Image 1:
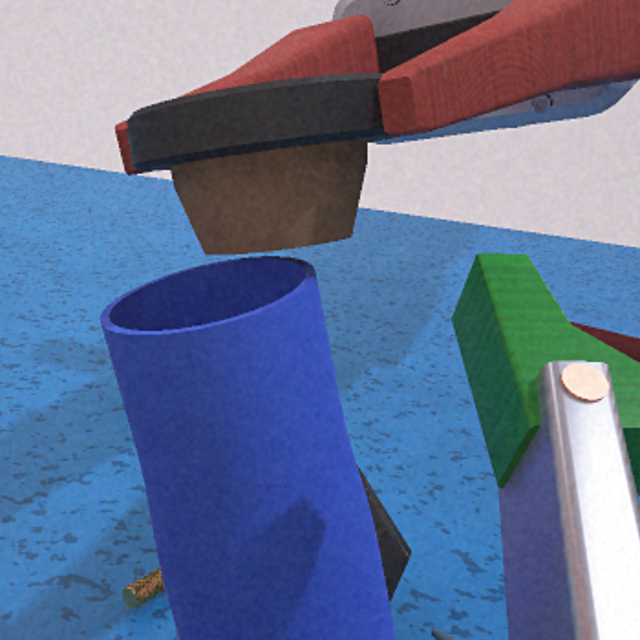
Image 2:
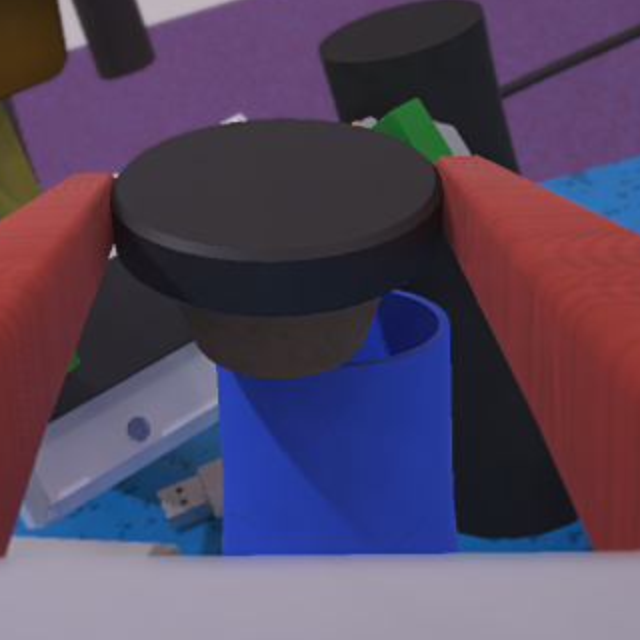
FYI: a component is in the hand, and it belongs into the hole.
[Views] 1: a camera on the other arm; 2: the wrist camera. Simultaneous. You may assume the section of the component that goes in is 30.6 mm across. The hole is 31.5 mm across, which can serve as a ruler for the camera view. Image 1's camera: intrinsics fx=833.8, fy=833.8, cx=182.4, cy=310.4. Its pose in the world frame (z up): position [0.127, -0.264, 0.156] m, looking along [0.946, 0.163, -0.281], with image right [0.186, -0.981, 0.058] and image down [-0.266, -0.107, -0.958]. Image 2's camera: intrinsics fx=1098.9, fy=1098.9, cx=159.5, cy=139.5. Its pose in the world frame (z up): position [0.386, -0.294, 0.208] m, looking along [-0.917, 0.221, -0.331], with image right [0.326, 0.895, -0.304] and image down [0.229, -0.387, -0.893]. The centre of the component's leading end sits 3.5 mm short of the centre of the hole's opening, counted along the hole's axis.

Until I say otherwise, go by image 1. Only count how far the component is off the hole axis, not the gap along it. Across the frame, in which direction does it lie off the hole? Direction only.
right

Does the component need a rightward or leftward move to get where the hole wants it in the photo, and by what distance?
Leftward, 12.6 mm

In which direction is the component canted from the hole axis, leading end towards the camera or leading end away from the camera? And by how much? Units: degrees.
Towards, 10°

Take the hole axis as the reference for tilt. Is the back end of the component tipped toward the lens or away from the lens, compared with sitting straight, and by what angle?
Away from the lens, 10°

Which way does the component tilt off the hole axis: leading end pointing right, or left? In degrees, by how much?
Left, 6°

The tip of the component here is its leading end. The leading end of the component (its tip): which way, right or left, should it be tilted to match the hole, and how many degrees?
Right, 6°

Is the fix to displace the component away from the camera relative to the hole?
No

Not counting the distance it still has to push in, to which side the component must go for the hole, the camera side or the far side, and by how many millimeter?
To the camera side, 5.7 mm.
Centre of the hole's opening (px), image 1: [206, 291]
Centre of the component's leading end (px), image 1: [277, 244]
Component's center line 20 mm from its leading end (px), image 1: [263, 118]
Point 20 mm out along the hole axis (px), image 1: [176, 167]
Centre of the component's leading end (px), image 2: [279, 328]
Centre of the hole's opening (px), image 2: [329, 321]
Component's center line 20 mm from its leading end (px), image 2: [274, 197]
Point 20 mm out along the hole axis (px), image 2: [324, 189]
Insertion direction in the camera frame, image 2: [0.07, 0.98, 0.19]
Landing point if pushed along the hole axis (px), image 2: [280, 352]
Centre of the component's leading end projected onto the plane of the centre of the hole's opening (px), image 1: [281, 265]

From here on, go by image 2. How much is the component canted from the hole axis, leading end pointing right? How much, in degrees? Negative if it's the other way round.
-1

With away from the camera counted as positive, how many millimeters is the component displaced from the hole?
-11.8 mm

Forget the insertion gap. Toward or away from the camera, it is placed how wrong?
Too much toward the camera
